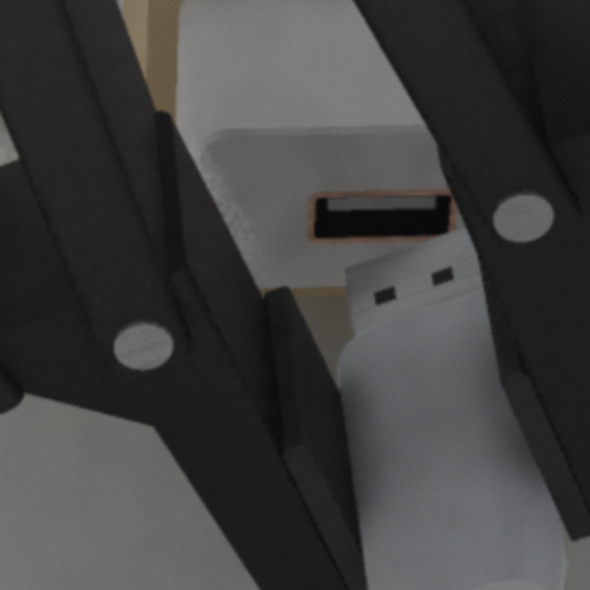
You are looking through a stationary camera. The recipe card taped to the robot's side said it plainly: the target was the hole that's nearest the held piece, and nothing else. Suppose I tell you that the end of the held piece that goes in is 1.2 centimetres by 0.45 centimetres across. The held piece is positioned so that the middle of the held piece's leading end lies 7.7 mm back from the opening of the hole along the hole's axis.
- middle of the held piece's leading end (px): [415, 263]
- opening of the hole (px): [382, 216]
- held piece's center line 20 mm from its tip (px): [440, 412]
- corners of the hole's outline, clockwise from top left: [315, 197], [451, 194], [448, 235], [313, 238]
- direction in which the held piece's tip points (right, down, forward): [-0.06, -0.67, 0.74]
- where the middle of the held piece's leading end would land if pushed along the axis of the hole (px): [406, 209]
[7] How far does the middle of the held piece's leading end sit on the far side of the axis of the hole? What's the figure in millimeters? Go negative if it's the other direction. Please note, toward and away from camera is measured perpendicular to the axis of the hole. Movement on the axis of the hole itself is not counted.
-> -0.4
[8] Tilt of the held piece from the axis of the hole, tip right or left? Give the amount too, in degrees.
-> 0°
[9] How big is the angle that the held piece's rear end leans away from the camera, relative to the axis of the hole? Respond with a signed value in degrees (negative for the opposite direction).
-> 0
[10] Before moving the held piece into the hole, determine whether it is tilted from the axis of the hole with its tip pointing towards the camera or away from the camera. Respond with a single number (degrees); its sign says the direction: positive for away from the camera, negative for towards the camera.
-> 0
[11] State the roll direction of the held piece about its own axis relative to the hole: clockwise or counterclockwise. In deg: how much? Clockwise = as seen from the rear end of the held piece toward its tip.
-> counterclockwise, 22°
